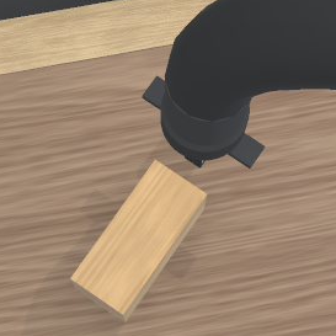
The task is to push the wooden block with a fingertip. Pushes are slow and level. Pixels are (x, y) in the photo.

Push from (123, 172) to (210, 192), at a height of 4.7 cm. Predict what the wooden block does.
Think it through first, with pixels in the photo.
In the photo, it goes mostly right.
The center of mass is at (139, 242).
The push's line passes above the center of mass.
Pushing right, above the center of mass, turns it clockwise.
Answer: It slides, and turns clockwise by about 40° (seen from above).
